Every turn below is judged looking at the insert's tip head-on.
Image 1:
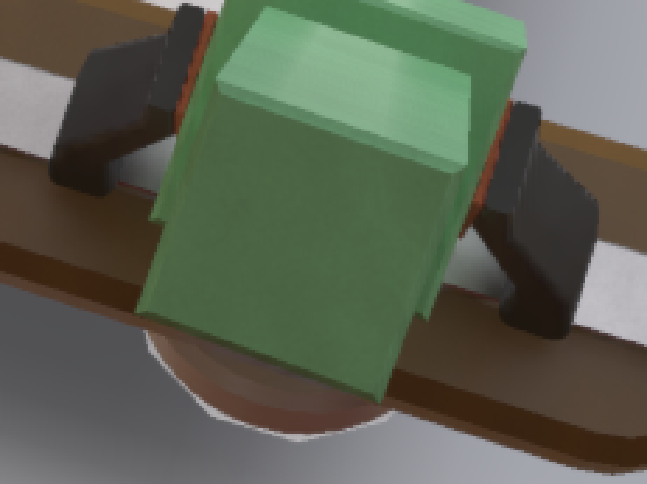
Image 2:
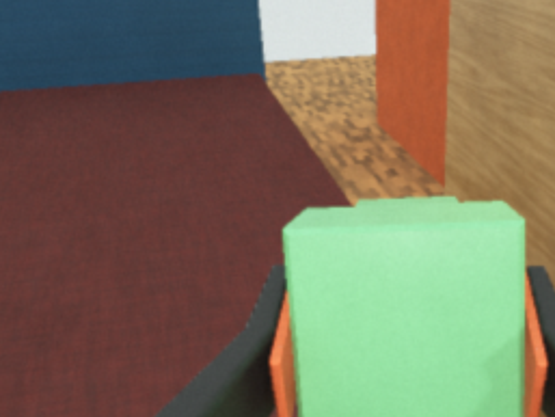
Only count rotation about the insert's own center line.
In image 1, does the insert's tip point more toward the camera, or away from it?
toward
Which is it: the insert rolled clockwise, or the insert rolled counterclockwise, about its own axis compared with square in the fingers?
clockwise
